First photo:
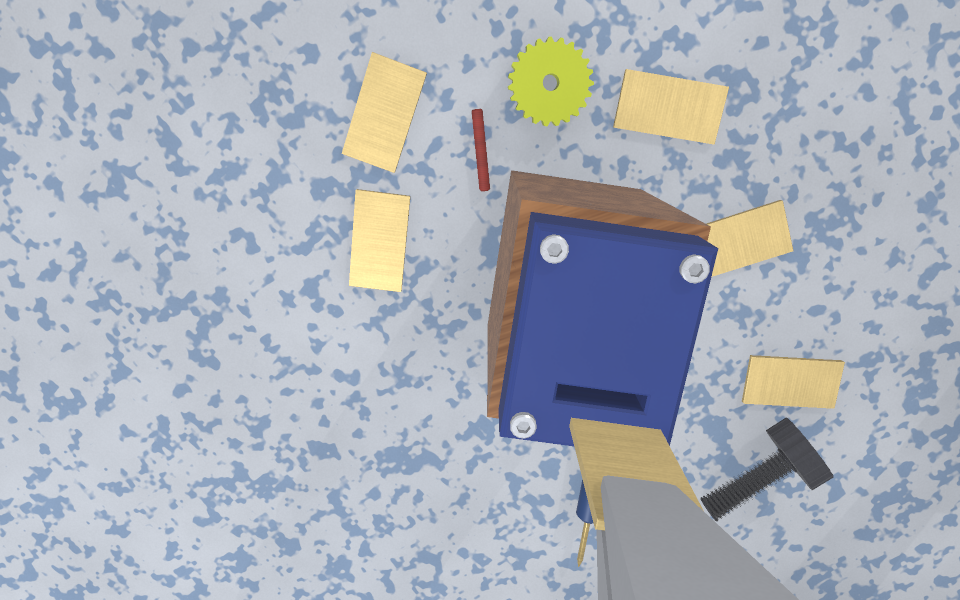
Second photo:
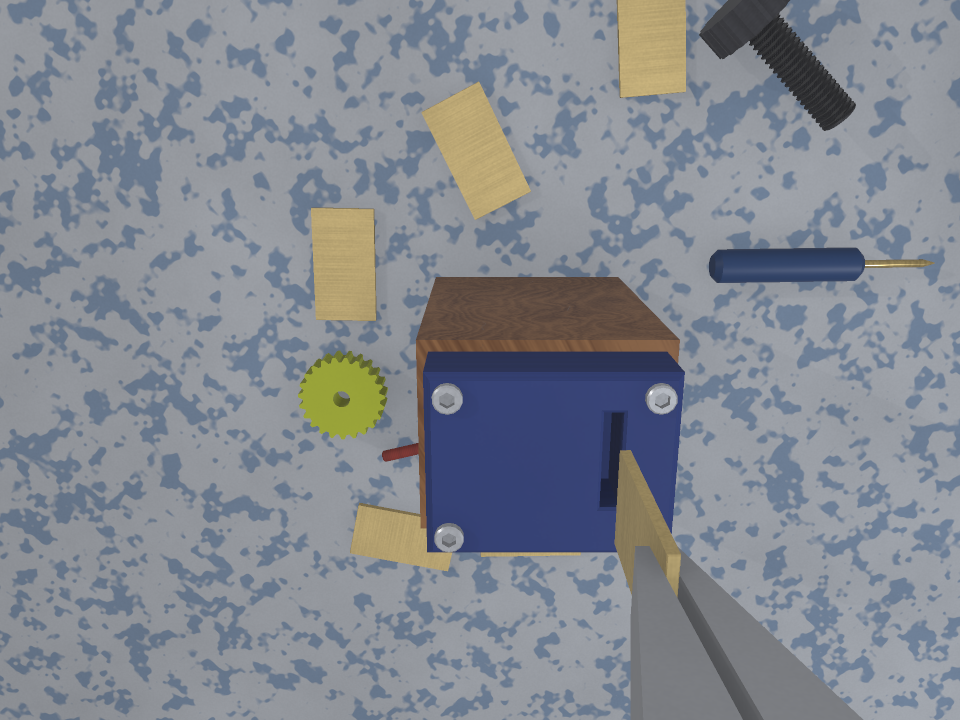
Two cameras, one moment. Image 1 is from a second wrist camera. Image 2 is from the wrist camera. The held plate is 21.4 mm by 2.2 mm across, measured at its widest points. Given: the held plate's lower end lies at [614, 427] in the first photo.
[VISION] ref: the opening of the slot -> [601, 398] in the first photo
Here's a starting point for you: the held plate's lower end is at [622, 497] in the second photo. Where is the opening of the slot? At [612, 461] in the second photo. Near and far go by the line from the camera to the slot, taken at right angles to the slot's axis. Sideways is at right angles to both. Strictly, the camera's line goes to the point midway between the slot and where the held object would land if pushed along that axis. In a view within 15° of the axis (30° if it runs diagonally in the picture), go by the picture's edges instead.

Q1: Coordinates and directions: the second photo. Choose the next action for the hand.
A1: It's lined up and straight, so guide it straight in.
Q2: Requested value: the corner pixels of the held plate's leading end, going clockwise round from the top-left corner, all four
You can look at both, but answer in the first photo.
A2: [570, 417], [660, 429], [658, 437], [569, 425]
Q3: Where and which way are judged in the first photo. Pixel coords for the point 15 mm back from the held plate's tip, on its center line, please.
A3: [627, 460]
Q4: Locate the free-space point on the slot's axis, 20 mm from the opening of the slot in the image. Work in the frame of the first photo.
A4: [615, 435]
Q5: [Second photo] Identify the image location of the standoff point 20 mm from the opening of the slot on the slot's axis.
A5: [628, 502]
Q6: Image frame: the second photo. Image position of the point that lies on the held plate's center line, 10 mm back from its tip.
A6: [631, 521]
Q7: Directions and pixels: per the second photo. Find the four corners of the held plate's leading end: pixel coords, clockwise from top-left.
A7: [619, 449], [630, 449], [624, 543], [614, 543]
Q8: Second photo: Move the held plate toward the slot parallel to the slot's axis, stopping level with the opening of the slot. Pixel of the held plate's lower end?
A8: [608, 461]
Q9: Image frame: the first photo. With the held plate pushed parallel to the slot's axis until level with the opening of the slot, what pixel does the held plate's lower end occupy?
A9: [602, 395]
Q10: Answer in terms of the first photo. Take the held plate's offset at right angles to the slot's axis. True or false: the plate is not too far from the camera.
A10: True
